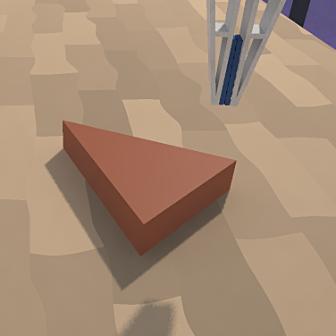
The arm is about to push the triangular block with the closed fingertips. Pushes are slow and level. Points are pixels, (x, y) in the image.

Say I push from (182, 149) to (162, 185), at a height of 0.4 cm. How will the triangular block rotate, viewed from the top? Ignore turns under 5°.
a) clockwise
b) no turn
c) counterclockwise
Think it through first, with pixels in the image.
In the image, it goes mostly down.
The center of mass is at (142, 178). Projected to the push's height, it's at (142, 185).
The push's line passes right of the center of mass.
Pushing down, right of the center of mass, turns it clockwise.
Answer: a
